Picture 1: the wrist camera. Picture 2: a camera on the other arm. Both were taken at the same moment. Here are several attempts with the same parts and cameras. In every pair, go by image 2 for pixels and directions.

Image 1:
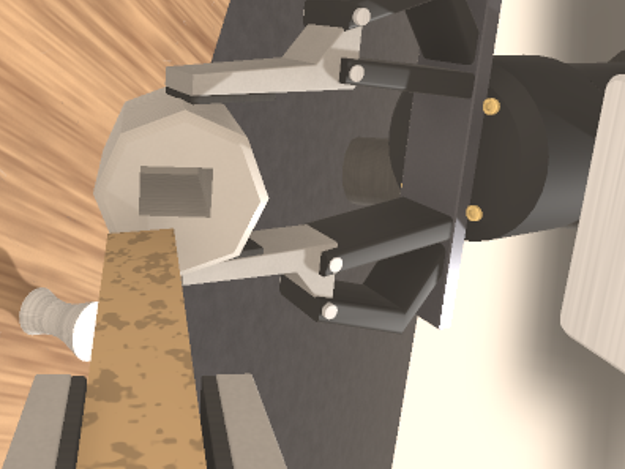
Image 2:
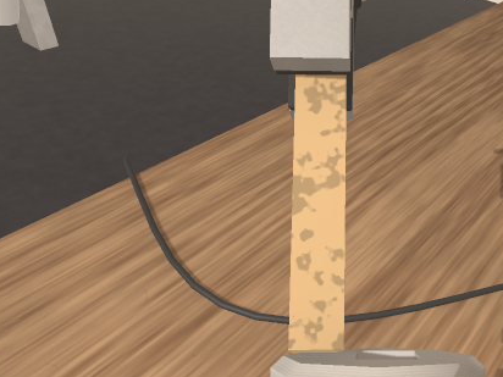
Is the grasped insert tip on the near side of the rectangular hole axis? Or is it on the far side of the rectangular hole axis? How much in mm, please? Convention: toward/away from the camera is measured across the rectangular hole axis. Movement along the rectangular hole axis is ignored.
8 mm to the far side
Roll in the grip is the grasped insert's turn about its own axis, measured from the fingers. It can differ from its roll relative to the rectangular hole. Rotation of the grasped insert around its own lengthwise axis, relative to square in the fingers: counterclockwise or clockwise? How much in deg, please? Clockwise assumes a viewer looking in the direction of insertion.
5° counterclockwise
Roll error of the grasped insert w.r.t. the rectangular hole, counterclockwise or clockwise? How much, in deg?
7° counterclockwise
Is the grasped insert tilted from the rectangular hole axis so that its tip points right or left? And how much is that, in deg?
0°
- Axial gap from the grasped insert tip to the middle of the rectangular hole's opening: 0 mm

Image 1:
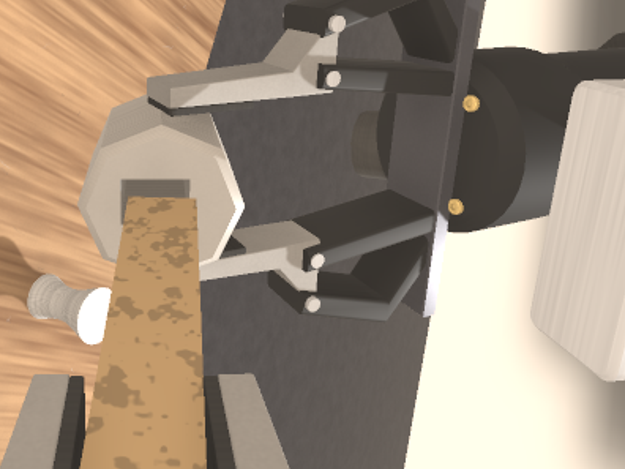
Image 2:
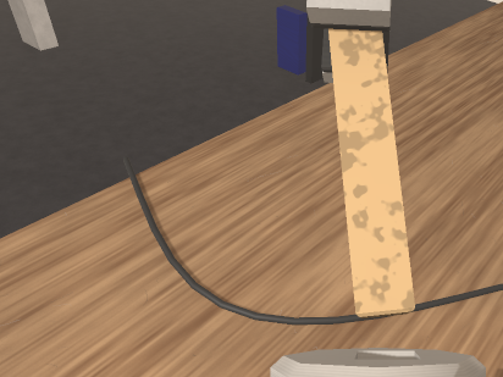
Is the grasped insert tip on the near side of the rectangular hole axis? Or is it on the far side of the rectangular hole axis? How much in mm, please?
2 mm to the near side
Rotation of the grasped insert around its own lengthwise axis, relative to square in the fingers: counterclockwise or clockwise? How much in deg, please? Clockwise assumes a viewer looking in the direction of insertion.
0°
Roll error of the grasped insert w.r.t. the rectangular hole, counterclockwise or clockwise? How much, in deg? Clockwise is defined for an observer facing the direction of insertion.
0°
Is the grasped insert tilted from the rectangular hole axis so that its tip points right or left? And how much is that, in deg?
6° right
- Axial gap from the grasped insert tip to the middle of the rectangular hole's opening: 8 mm

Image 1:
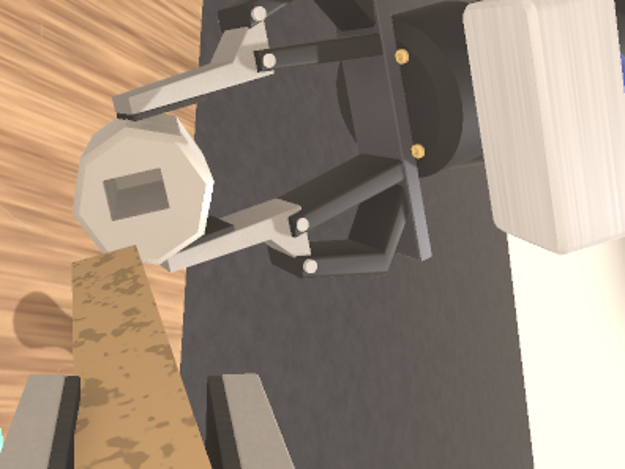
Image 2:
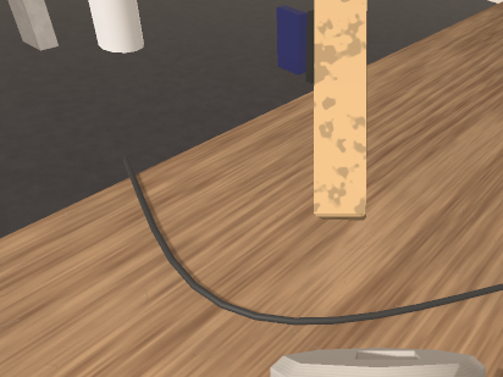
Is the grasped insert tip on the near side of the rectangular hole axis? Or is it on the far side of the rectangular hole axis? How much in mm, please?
8 mm to the far side
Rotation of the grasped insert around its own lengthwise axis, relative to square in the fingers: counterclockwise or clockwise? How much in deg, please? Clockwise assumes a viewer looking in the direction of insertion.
14° counterclockwise
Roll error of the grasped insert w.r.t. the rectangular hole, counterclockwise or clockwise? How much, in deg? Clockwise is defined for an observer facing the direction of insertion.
1° counterclockwise
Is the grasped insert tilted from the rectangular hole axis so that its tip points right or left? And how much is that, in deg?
0°
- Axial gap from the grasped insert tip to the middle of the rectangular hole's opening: 29 mm

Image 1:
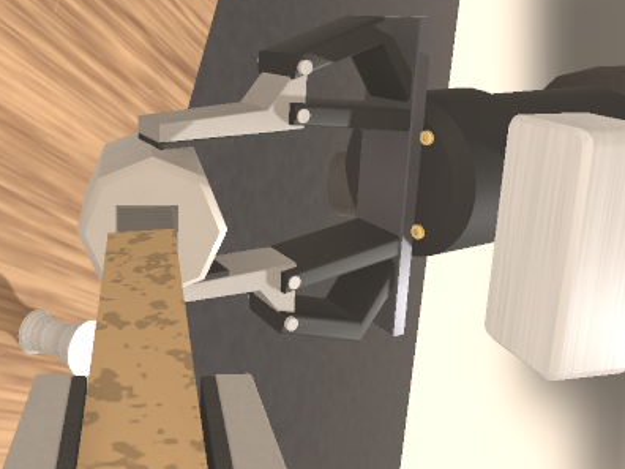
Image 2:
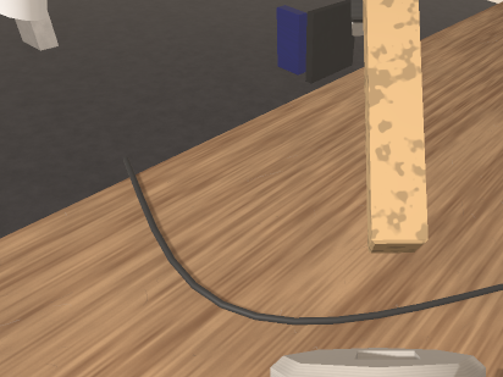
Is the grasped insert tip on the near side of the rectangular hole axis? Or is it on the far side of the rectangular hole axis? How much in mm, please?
2 mm to the far side
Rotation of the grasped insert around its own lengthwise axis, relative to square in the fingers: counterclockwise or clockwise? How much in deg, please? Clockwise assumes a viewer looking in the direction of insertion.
4° counterclockwise
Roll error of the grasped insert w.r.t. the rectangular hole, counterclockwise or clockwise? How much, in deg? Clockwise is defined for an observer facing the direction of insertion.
4° counterclockwise
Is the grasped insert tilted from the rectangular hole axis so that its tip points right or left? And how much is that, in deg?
1° right
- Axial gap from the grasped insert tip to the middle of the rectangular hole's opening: 22 mm

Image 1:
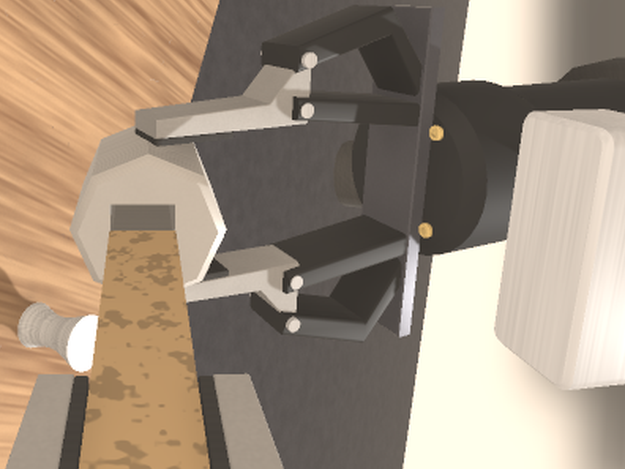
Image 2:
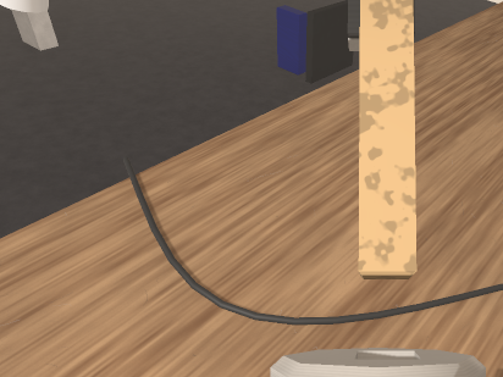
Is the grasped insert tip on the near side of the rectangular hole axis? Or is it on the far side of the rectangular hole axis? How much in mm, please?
0 mm
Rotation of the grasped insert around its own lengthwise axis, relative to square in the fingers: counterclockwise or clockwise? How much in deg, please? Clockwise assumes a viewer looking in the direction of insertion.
0°
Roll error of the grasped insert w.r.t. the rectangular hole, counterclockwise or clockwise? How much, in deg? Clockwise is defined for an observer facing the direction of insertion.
0°
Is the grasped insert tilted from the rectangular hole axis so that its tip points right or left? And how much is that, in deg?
0°
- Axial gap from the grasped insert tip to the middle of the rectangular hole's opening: 15 mm
